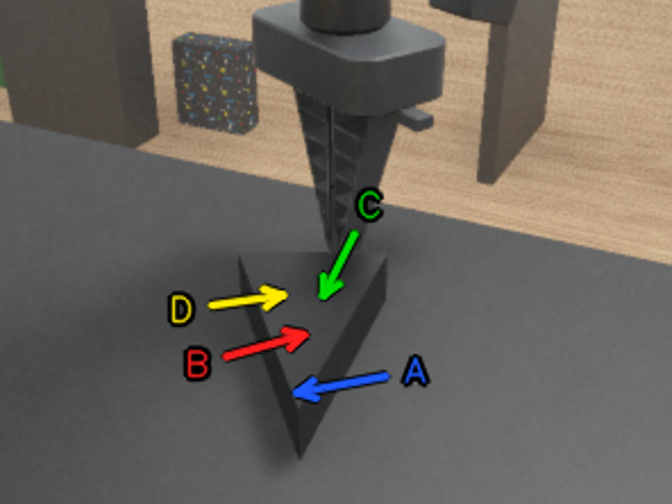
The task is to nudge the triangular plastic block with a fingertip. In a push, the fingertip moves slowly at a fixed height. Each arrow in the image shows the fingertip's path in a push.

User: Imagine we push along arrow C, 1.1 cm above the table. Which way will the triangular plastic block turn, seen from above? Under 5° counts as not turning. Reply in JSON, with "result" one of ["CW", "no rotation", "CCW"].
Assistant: {"result": "no rotation"}

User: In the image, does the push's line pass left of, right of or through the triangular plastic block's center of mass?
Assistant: Through it

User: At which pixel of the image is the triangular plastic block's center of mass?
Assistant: (309, 321)

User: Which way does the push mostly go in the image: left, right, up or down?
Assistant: down

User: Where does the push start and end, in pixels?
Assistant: From (354, 233) to (323, 295)
